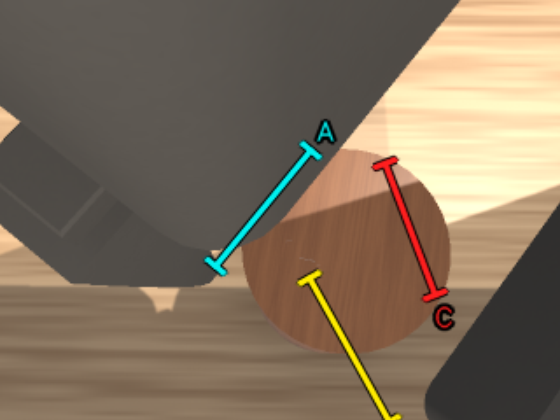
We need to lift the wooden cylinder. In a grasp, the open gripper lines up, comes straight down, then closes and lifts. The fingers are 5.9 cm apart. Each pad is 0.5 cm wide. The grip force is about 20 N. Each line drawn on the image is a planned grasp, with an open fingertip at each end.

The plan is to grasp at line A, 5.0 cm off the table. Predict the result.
A finger catches its edge, and pushes it aside.
